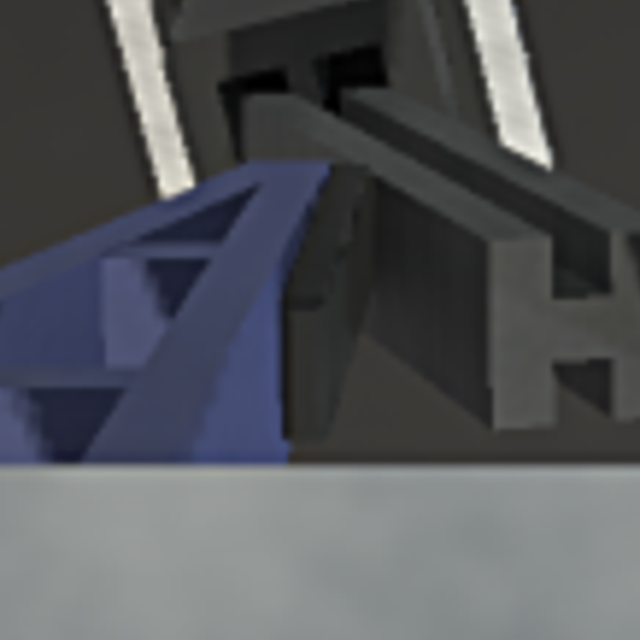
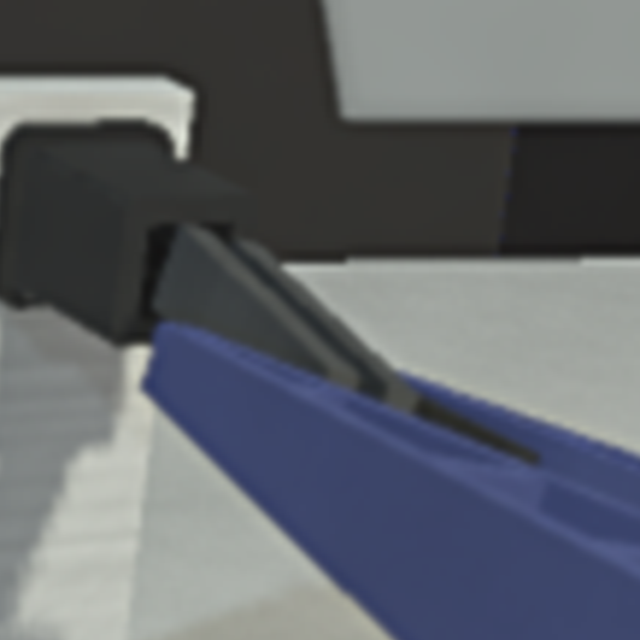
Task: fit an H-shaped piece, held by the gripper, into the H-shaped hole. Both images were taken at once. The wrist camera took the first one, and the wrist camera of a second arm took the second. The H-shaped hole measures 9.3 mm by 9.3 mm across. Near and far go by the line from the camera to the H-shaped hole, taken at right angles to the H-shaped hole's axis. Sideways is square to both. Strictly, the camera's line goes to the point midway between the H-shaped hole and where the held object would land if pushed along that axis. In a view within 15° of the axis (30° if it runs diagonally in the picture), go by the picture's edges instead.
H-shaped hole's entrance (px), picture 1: (318, 142)
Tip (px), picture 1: (318, 165)
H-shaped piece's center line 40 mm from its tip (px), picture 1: (533, 299)
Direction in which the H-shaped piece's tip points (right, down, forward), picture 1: [-0.32, -0.17, 0.93]
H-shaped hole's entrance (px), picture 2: (185, 270)
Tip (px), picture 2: (206, 275)
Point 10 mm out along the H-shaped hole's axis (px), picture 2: (240, 301)
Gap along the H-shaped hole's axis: 3.6 mm
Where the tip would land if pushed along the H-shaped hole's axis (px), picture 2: (187, 264)
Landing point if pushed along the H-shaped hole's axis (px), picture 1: (320, 152)
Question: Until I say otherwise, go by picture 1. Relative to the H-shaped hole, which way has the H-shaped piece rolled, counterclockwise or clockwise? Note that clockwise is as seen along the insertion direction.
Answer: Clockwise
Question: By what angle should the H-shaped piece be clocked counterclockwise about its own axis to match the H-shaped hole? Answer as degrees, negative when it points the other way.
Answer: 13
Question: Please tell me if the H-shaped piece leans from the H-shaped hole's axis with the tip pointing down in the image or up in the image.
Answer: Down
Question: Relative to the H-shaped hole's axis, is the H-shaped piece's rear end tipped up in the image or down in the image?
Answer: Up
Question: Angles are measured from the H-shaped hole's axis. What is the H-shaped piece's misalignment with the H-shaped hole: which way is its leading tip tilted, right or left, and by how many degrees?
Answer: Left, 16 degrees
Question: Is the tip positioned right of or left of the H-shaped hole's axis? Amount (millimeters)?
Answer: Right, 0.1 mm
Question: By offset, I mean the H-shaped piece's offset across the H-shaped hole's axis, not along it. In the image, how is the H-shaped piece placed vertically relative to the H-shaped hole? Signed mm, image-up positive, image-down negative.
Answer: -0.6 mm
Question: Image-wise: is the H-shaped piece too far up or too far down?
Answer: Too far down
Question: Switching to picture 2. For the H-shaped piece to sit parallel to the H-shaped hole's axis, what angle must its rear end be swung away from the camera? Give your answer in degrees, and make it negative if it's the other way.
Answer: 15
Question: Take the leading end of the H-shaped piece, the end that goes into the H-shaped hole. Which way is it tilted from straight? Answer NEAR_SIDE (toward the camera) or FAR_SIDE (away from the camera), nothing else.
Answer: FAR_SIDE
